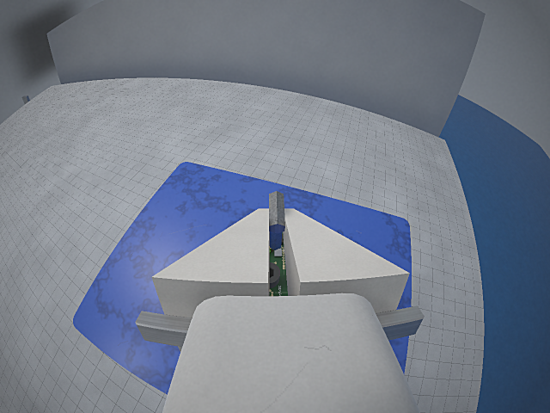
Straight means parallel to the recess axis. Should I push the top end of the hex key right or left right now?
Right
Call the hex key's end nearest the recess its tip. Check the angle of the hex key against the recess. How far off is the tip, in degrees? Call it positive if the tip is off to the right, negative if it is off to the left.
+2°
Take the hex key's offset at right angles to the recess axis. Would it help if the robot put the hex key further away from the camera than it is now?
No
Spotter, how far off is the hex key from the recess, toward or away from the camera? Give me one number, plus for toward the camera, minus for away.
-10 mm
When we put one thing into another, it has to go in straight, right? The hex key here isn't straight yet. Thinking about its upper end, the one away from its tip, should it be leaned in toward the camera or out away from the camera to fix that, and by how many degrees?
Out away from the camera, 2 degrees.
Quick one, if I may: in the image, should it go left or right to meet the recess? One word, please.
left
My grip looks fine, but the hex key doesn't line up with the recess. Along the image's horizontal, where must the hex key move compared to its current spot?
To the left of it.
